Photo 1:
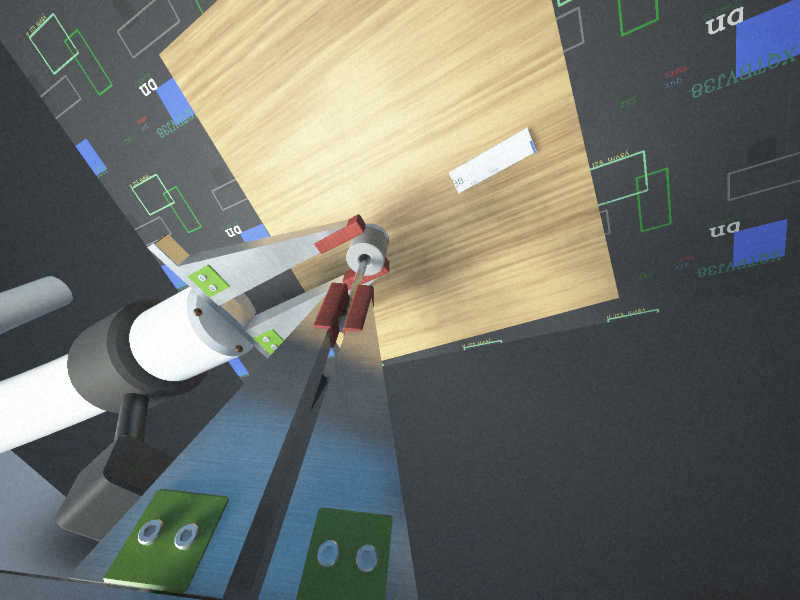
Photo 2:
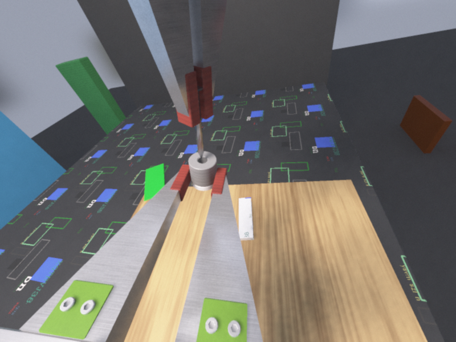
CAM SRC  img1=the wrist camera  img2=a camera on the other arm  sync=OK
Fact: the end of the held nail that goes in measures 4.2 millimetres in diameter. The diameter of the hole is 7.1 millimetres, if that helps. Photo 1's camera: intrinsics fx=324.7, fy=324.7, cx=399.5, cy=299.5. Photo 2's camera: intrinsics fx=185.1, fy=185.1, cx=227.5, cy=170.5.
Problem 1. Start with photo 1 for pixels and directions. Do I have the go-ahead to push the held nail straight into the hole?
Yes. It's lined up and straight, so push it straight in.
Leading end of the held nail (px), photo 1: (364, 259)
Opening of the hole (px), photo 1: (365, 260)
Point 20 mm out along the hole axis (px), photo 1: (358, 282)
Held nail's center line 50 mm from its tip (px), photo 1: (344, 323)
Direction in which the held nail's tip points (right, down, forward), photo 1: [0.09, -0.63, 0.77]
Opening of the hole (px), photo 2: (202, 159)
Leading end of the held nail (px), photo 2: (201, 158)
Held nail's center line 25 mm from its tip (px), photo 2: (198, 128)
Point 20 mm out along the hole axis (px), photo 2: (200, 136)
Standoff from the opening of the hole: 0.5 mm
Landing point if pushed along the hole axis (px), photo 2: (201, 159)
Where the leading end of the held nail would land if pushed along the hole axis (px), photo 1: (365, 258)
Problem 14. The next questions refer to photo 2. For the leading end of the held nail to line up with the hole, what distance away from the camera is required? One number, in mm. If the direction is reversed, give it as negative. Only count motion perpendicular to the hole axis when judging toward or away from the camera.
-0.6
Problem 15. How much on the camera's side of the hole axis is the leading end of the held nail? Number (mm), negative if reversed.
-0.6
